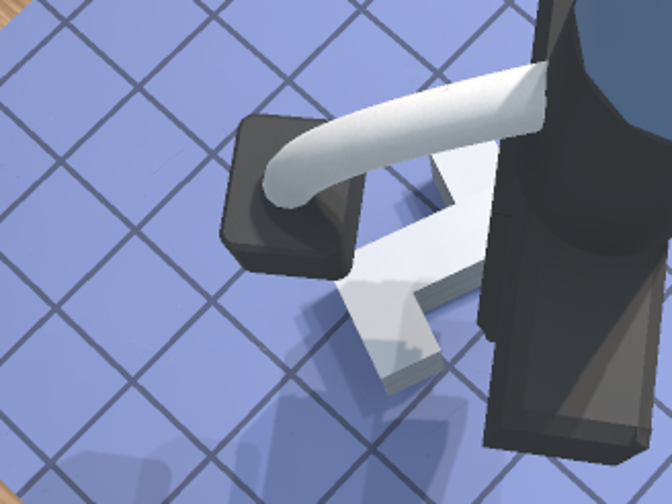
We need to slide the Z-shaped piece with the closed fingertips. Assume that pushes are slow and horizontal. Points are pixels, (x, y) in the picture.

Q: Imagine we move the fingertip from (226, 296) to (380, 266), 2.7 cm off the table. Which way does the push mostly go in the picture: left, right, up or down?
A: right

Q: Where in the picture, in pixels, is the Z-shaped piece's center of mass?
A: (436, 260)

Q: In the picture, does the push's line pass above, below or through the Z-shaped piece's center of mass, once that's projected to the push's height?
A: Through it

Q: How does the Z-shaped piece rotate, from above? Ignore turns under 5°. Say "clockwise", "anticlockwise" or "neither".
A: neither
